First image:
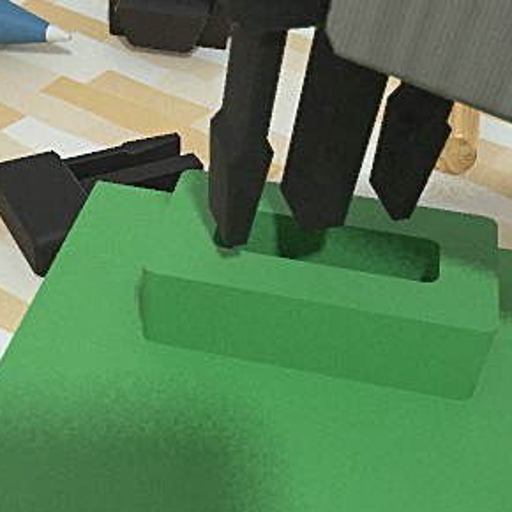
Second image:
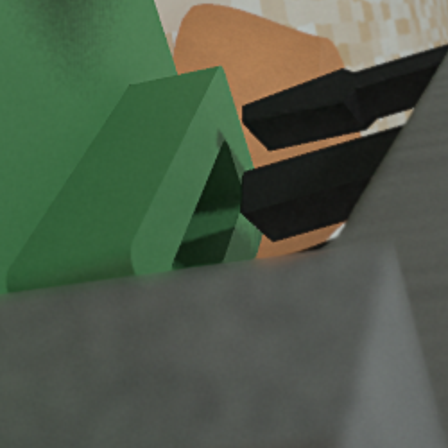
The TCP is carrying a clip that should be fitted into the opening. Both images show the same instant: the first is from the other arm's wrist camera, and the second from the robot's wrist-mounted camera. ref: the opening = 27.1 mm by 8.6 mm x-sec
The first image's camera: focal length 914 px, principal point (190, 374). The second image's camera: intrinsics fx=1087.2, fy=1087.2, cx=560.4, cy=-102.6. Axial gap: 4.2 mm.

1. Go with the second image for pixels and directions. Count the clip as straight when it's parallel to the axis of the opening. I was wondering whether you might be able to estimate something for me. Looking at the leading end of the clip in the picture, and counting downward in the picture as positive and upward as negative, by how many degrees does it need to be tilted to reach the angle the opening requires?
-4°
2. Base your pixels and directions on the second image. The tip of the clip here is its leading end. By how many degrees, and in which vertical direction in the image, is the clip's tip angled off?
4° down
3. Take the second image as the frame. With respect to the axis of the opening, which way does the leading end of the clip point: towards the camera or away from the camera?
Away
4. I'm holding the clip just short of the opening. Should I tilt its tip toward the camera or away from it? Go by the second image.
Toward the camera.
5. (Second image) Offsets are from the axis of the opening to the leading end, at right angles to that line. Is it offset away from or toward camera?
Away
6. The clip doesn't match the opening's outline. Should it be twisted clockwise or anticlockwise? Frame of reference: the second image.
clockwise
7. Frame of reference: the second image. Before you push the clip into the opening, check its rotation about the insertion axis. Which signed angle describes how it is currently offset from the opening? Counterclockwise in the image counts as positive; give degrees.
+31°
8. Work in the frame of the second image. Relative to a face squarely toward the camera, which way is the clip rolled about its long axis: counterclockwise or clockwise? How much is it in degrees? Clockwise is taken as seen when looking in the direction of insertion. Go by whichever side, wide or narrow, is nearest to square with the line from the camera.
Clockwise, 32°
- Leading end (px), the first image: (310, 210)
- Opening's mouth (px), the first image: (326, 243)
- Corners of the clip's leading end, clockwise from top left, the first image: (206, 202), (386, 176), (412, 218), (226, 247)
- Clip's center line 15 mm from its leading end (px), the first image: (337, 104)
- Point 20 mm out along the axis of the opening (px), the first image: (354, 91)
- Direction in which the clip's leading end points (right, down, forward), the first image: [-0.09, 0.60, 0.80]
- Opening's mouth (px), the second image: (211, 229)
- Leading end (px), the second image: (254, 208)
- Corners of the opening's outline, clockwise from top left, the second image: (225, 135), (245, 197), (194, 344), (169, 270)
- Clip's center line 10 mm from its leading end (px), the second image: (338, 183)
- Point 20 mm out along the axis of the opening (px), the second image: (391, 189)
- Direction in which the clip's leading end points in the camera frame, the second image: [-0.95, 0.29, 0.07]
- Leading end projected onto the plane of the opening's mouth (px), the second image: (216, 216)
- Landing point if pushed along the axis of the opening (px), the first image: (305, 239)
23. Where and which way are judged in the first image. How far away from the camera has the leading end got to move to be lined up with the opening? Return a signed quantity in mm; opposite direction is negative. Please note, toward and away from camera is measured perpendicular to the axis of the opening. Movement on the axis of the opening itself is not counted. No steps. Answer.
-0.1
